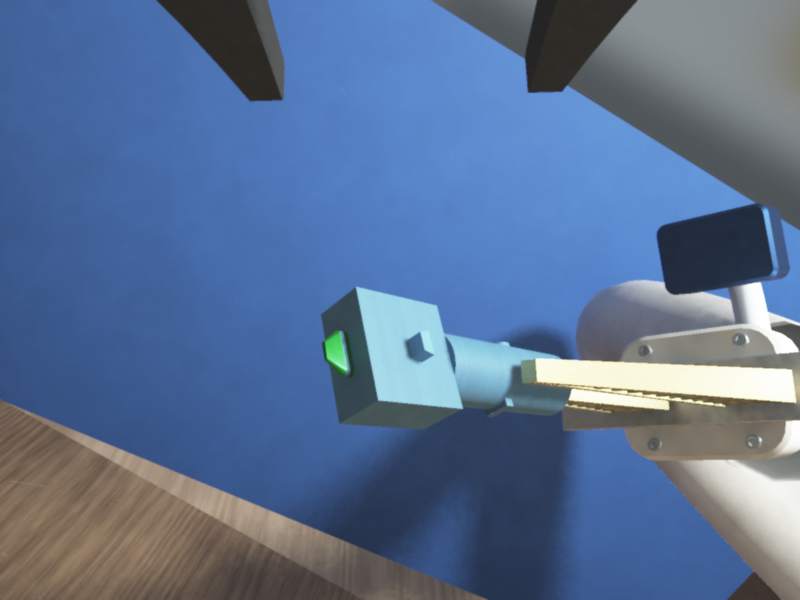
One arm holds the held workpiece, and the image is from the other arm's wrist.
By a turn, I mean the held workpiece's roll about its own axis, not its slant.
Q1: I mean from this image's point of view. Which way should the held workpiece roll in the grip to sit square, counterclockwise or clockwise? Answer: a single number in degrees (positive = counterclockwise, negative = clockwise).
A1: -18
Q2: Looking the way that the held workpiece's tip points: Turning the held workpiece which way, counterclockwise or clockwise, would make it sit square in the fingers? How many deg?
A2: 18 degrees counterclockwise
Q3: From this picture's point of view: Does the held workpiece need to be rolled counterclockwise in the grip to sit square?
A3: no
